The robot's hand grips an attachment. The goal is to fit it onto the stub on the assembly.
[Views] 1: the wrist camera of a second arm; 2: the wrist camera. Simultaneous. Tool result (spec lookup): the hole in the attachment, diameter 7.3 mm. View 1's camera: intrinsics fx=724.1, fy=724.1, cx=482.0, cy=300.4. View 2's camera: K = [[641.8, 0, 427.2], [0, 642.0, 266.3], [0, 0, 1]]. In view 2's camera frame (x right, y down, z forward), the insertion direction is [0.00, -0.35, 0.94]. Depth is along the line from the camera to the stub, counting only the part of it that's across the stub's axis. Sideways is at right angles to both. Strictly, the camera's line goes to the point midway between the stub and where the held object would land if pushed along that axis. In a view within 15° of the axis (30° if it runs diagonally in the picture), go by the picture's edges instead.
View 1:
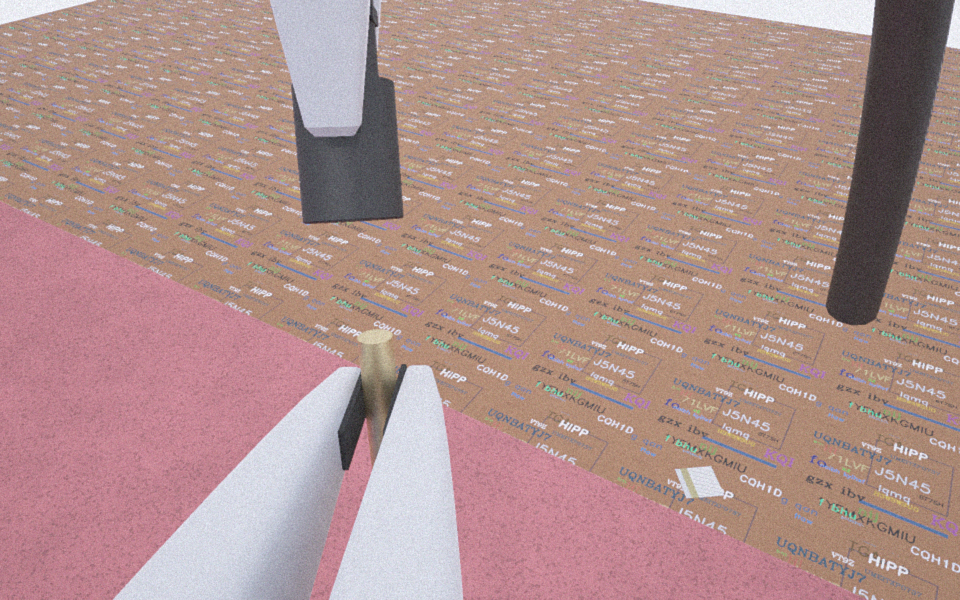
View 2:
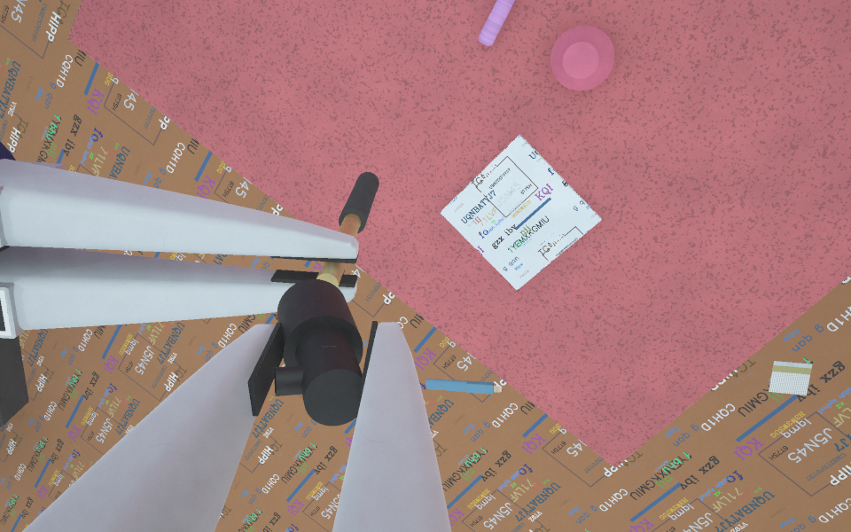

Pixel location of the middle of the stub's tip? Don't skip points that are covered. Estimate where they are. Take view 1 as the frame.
[374, 336]
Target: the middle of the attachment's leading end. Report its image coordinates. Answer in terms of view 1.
[353, 221]
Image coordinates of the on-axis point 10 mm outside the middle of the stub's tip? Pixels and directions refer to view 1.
[370, 289]
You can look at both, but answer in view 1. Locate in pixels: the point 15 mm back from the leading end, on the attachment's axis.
[347, 139]
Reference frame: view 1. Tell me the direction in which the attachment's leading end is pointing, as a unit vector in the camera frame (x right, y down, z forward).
[0.06, 0.99, 0.10]
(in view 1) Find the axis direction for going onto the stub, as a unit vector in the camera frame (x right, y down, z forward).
[0.04, 0.93, 0.37]
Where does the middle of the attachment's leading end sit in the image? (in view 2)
[312, 311]
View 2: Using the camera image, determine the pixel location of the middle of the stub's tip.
[326, 284]
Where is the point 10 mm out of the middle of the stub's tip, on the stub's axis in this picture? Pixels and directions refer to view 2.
[321, 296]
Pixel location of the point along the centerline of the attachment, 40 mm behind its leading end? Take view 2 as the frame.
[332, 383]
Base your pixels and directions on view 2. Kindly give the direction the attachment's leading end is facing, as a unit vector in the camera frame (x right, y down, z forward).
[-0.27, -0.32, 0.91]
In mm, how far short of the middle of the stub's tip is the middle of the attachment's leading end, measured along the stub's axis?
24 mm
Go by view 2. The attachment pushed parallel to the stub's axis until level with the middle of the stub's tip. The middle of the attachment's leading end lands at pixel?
[326, 278]
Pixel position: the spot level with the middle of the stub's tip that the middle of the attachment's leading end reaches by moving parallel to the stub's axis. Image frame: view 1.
[366, 337]
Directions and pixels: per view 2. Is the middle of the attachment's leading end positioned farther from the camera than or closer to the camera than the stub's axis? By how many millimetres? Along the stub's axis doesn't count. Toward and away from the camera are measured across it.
closer, 2 mm
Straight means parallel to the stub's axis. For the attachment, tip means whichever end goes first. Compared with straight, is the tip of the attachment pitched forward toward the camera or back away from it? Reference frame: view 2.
The tip is pitched back away from the camera.
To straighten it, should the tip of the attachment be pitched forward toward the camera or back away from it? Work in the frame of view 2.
The tip should be pitched forward toward the camera.
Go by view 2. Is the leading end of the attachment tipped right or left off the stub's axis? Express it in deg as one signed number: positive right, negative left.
-14
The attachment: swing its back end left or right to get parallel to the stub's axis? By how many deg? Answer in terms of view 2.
left, 14 degrees
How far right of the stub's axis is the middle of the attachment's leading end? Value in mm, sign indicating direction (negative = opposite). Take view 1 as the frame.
-2
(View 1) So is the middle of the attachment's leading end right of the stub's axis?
no
